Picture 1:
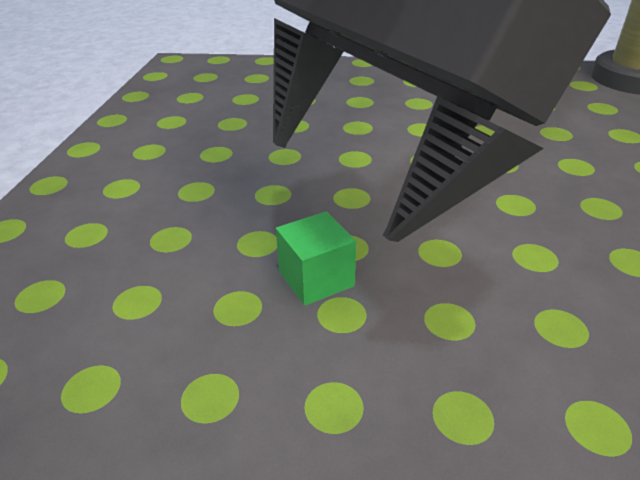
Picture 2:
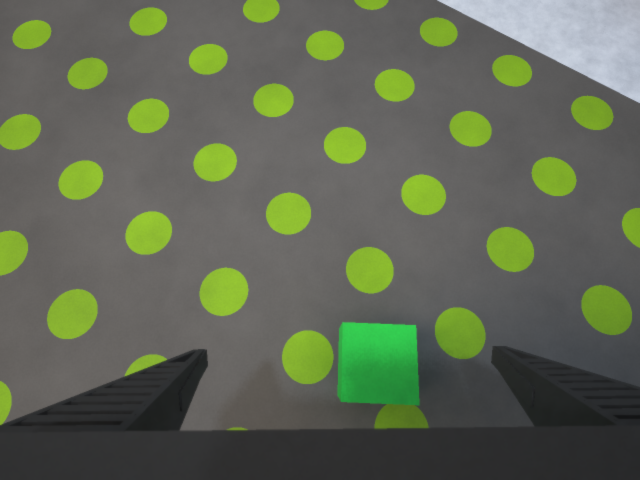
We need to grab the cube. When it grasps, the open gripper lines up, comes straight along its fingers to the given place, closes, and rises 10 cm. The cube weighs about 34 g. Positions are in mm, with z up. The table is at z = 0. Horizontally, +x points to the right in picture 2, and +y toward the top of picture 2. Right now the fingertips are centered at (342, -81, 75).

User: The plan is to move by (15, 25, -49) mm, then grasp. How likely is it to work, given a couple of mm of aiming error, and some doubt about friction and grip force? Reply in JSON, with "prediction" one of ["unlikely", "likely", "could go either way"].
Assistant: {"prediction": "could go either way"}
